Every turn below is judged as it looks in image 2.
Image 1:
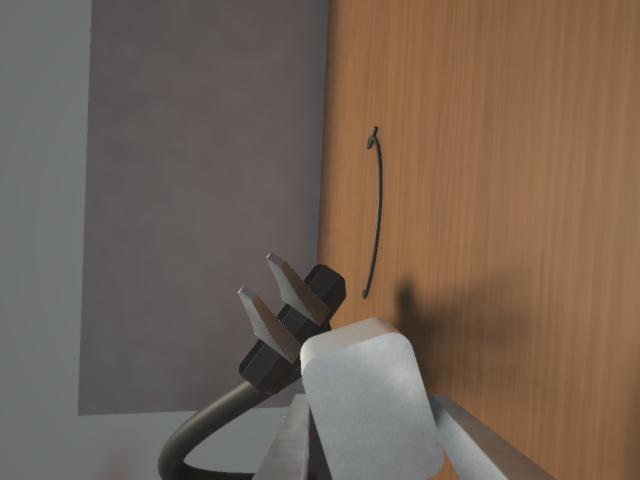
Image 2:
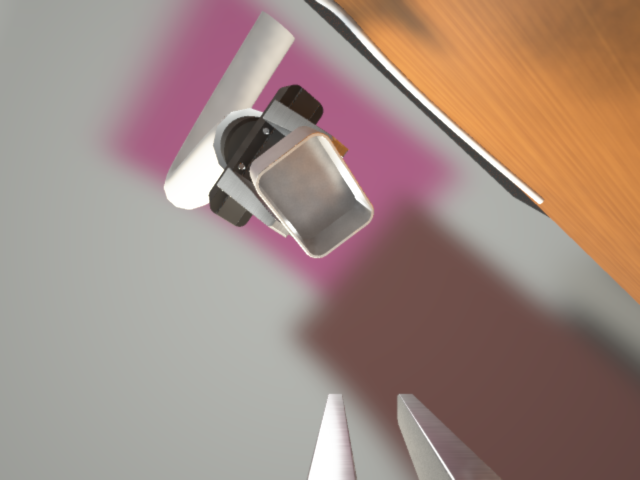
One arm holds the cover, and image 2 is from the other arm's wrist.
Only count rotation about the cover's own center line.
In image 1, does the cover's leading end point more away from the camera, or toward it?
Away
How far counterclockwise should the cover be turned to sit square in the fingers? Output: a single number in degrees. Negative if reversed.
+17.1
